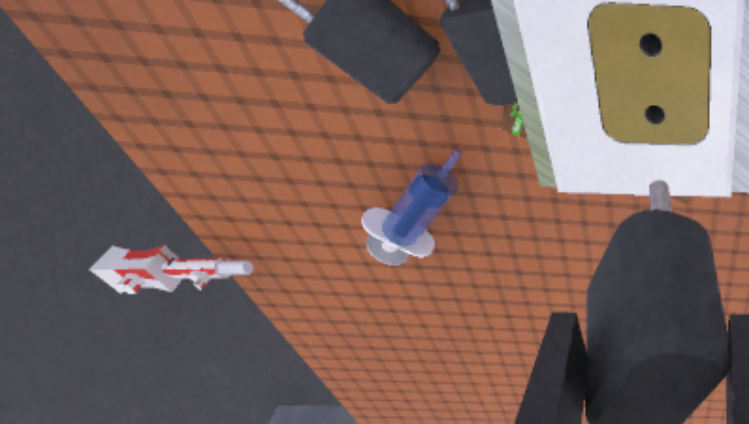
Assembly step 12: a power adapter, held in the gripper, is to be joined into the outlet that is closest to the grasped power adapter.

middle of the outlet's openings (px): (653, 81)
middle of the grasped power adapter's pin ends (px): (642, 217)
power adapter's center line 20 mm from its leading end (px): (647, 280)
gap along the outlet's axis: 41.8 mm
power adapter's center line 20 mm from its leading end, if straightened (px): (636, 279)
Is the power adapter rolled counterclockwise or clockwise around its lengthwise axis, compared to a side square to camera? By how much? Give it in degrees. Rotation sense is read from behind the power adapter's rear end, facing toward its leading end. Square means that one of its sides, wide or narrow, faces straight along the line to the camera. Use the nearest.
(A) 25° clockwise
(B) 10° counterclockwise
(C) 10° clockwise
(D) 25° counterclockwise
A
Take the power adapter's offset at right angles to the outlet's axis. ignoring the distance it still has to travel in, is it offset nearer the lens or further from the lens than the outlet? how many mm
further from the lens, 10.9 mm
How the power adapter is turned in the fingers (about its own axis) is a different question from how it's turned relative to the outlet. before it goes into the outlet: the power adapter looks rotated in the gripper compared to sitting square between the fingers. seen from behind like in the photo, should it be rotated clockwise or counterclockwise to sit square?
counterclockwise
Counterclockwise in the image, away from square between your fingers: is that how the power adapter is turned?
No
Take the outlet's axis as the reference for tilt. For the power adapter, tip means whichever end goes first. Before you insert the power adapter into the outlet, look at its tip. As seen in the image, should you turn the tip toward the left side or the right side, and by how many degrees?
The right side, 7 degrees
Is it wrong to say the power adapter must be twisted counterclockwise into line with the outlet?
No
